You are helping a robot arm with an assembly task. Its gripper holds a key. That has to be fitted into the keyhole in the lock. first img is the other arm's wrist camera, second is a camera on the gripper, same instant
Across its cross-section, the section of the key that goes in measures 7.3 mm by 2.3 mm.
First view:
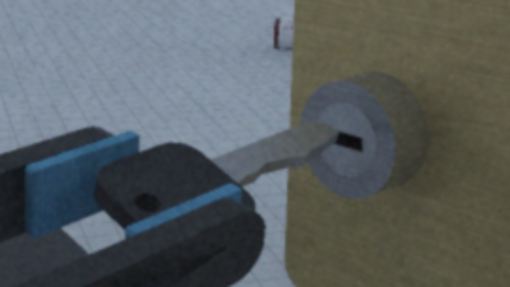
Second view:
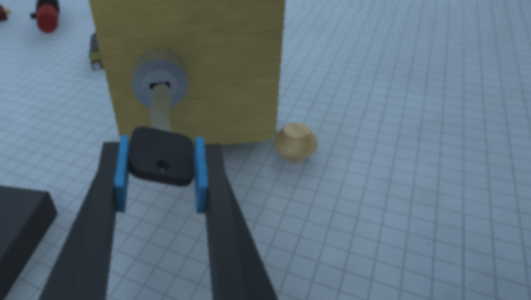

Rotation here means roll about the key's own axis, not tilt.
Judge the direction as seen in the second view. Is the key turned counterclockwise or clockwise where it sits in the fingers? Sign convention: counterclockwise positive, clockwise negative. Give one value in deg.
-14

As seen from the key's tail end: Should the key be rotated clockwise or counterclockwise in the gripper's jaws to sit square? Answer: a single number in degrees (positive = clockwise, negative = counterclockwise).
-14

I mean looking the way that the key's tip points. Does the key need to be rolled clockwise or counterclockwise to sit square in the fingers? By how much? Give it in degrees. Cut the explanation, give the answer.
14 deg counterclockwise
